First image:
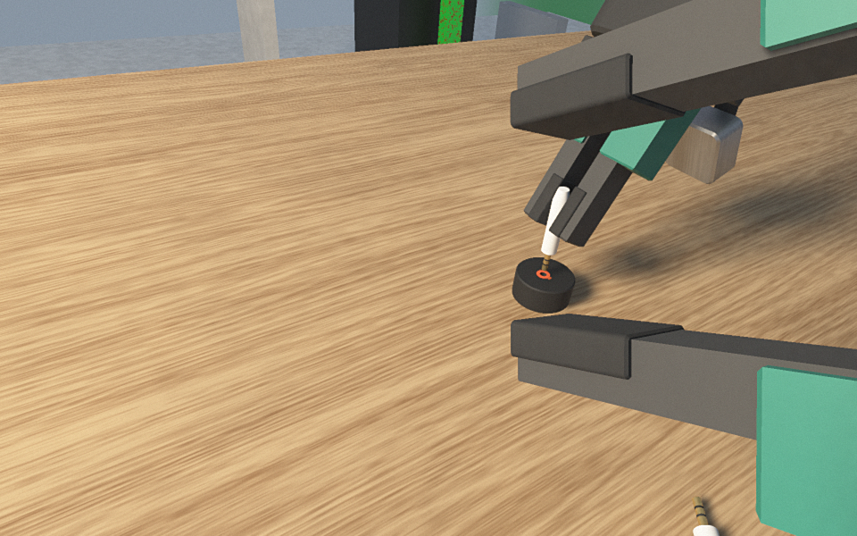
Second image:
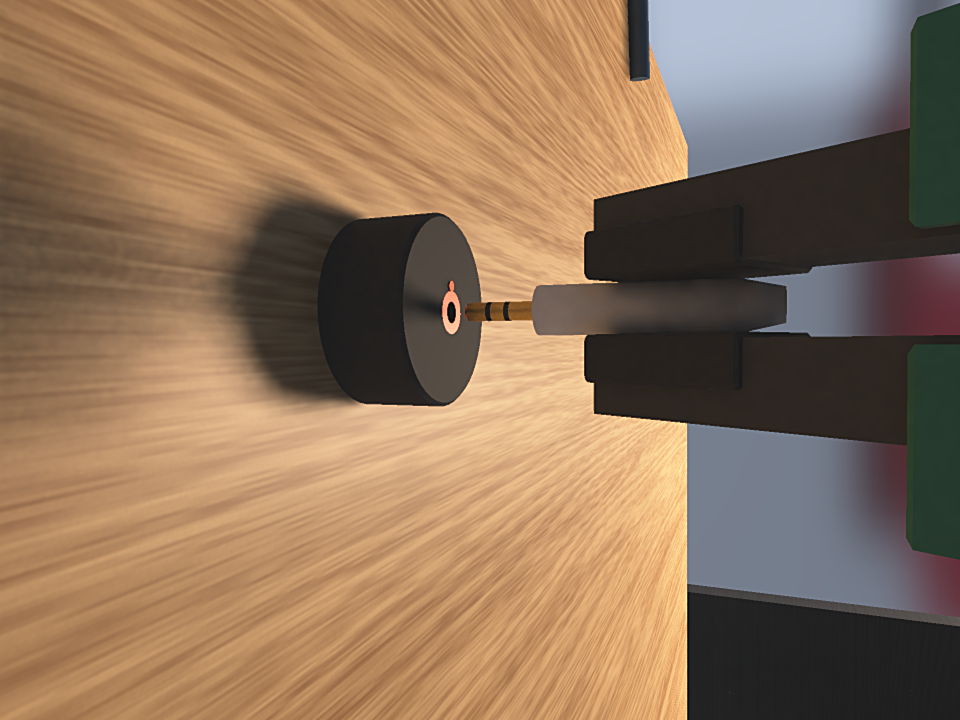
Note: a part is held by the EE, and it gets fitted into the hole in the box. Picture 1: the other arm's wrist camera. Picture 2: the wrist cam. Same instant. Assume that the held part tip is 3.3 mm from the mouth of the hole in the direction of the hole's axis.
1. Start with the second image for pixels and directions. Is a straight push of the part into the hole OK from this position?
Yes. It's lined up and straight, so push it straight in.
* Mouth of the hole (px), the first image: (543, 274)
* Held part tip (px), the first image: (544, 269)
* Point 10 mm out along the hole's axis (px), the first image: (546, 260)
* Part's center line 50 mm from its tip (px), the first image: (562, 196)
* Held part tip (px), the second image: (467, 312)
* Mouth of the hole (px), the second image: (451, 312)
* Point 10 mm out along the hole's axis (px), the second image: (500, 311)
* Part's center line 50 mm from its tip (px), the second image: (755, 305)
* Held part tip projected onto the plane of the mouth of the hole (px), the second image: (451, 312)
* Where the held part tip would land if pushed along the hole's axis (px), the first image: (543, 274)
